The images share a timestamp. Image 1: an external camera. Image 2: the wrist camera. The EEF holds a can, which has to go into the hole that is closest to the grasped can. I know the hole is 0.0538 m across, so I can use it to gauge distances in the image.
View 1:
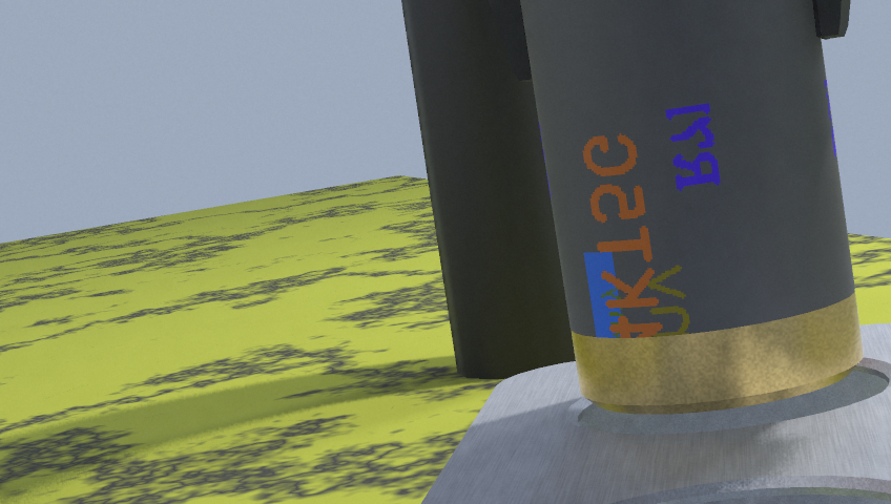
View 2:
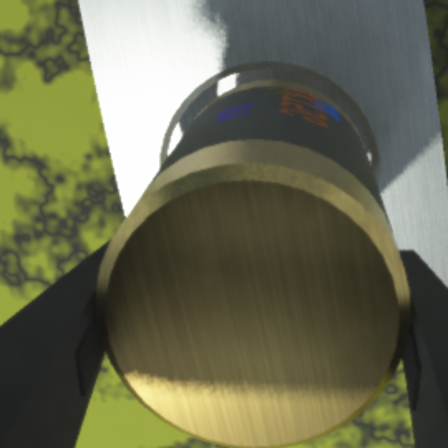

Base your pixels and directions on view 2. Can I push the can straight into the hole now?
Yes. It's lined up and straight, so push it straight in.
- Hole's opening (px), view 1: (730, 391)
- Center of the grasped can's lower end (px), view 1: (721, 382)
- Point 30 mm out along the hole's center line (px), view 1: (706, 221)
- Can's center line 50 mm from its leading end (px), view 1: (680, 96)
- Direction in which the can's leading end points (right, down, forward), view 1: [0.16, 0.98, 0.10]
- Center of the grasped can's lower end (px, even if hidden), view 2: (272, 172)
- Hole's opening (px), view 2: (268, 172)
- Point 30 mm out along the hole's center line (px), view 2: (262, 206)
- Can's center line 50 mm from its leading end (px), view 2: (263, 238)
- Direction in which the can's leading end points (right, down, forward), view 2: [-0.02, -0.31, 0.95]
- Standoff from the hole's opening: 2 mm
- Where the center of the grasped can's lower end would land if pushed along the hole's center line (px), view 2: (273, 171)
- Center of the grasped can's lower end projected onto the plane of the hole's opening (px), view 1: (723, 392)
